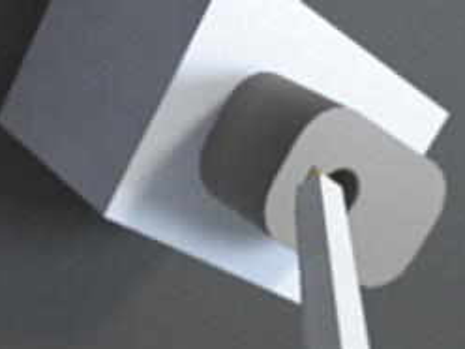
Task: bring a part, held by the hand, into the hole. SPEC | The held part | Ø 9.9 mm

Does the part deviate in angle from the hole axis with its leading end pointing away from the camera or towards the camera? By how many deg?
27 deg away
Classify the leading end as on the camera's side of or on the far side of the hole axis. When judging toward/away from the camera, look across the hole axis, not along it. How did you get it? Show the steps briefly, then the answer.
Leading end at (314, 167), hole at (337, 194)
Gap along the axis ≈ 7.2 mm
Pushed straight in, it lands at (295, 157)
Its miss has a component of 55.3 px towards the camera
Scale that way ≈ 3.44 px/mm
Offset = 55.3 / 3.44 = 16.1 mm
=> camera's side
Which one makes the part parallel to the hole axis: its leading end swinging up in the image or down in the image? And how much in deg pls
16 deg down
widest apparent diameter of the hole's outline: 53 px
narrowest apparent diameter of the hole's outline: 37 px
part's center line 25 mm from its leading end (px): (319, 216)
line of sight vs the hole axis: 42 deg
